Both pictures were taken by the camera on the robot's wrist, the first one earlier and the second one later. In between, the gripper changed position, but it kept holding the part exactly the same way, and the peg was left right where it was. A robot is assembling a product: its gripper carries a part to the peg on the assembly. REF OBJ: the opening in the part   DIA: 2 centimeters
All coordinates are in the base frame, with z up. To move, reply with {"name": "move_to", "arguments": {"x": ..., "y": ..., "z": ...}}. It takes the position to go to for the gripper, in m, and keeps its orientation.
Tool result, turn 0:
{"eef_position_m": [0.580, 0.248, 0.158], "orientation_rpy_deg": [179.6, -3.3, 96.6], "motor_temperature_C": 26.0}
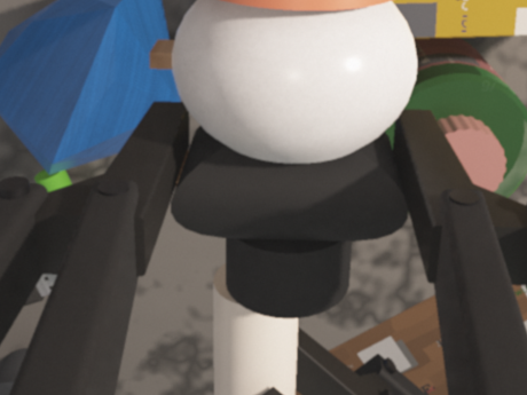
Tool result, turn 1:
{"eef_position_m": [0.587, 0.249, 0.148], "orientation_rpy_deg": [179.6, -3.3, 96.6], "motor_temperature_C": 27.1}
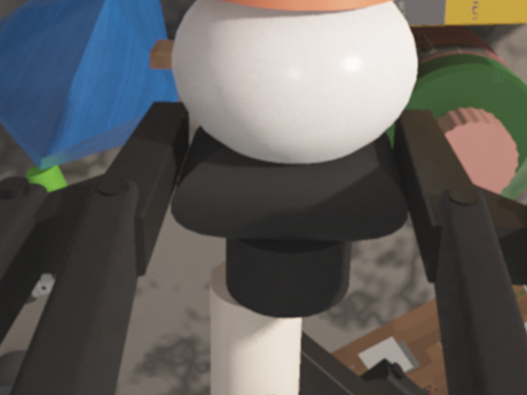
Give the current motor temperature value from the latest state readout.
27.1 C
